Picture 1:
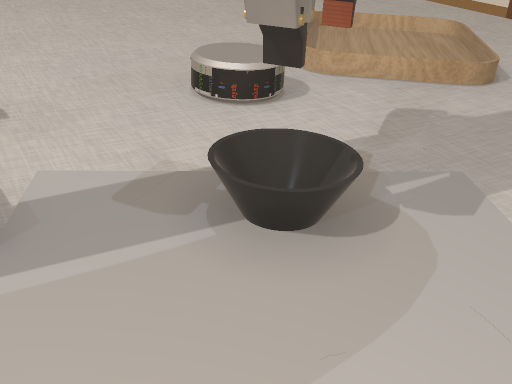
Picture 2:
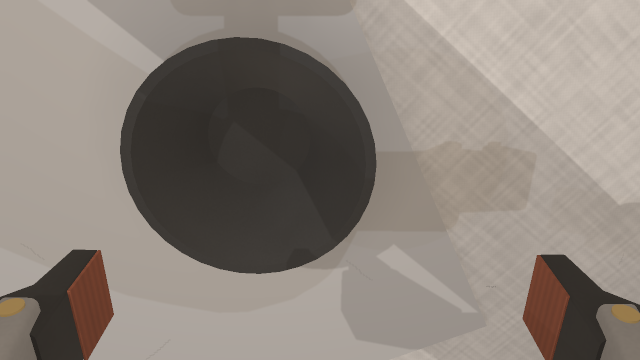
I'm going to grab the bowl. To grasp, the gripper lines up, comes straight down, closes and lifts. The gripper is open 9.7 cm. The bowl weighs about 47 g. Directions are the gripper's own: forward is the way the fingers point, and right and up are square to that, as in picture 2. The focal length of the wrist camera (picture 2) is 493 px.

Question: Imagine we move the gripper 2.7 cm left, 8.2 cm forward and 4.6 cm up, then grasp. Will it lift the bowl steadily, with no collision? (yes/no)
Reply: no

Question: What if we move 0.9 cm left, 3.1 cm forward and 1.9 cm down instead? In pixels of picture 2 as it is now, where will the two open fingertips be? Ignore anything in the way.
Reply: [127, 272] and [448, 276]

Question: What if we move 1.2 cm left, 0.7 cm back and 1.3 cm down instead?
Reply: [55, 345] and [478, 350]

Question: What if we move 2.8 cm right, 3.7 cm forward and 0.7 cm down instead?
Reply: [251, 231] and [570, 234]

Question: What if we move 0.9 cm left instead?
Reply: [69, 282] and [490, 287]

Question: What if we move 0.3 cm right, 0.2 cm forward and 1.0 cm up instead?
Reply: [115, 242] and [546, 247]
